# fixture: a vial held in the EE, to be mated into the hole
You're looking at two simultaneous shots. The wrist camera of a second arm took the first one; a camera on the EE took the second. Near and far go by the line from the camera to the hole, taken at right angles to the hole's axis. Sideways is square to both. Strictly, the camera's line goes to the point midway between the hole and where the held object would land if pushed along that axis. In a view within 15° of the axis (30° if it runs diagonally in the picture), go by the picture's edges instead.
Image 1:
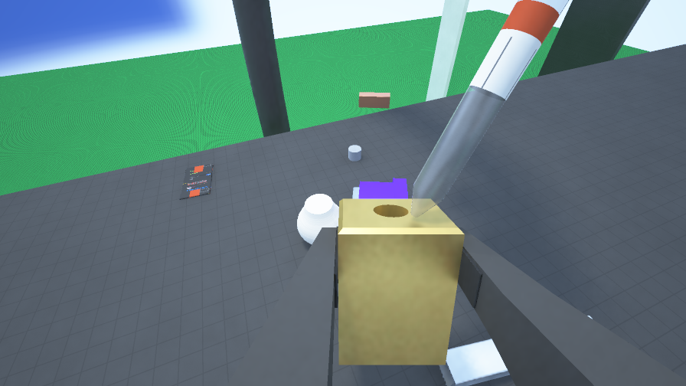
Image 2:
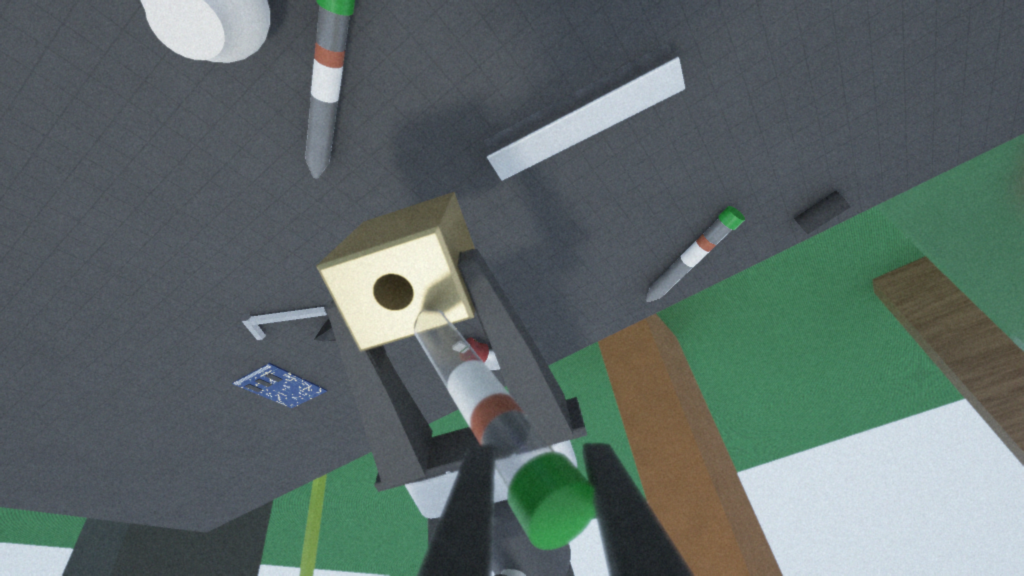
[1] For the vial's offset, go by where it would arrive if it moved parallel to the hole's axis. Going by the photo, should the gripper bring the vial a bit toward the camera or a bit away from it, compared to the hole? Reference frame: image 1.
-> A bit away from the camera, 9.2 mm.

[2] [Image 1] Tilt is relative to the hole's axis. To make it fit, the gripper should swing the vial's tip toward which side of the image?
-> Right

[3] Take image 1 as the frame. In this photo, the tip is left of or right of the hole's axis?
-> right

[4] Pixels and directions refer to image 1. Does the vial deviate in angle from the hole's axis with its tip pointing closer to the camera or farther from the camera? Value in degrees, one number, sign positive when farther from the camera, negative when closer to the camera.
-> 0.8
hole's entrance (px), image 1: (390, 210)
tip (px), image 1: (414, 215)
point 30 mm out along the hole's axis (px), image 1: (394, 146)
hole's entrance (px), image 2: (393, 292)
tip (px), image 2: (422, 313)
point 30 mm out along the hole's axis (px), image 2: (374, 327)
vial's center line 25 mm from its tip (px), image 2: (441, 340)
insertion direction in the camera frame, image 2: [-0.03, -0.38, 0.92]
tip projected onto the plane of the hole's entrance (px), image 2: (423, 311)
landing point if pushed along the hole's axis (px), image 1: (413, 220)
